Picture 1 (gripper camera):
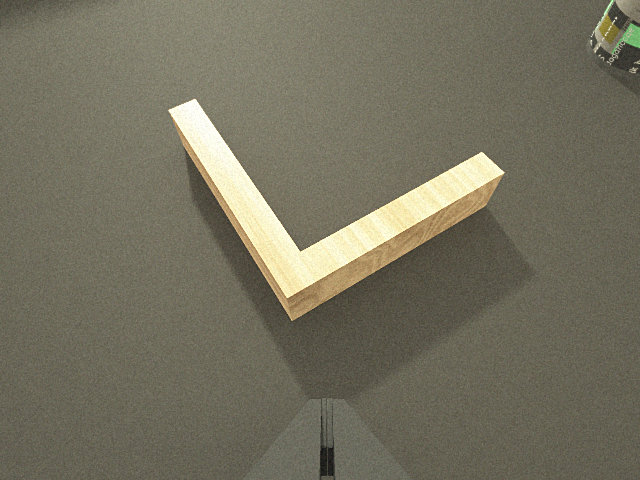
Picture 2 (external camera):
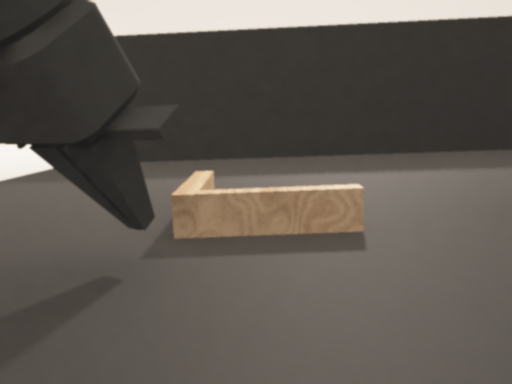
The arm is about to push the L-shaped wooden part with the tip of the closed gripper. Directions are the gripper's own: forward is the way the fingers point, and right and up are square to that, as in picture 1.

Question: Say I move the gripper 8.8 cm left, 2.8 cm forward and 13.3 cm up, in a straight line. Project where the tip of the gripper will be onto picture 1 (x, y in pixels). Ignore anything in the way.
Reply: (113, 73)

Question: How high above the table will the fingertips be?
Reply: 7.5 cm

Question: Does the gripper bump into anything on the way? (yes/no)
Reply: no
